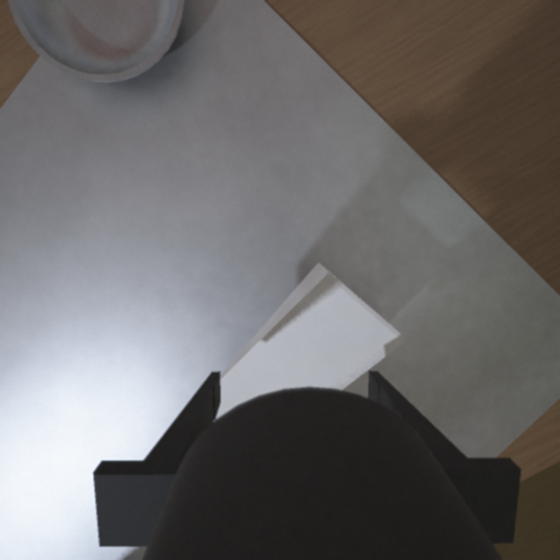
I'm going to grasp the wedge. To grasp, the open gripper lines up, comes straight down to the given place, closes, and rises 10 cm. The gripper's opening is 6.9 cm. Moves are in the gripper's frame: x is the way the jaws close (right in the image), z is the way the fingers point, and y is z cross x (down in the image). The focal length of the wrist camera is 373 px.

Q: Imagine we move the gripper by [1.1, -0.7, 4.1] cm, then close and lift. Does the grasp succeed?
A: No.

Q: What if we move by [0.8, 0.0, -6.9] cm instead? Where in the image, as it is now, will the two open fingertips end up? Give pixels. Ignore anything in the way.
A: [211, 490] and [451, 489]

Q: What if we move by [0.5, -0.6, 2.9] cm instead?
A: [237, 352] and [364, 352]
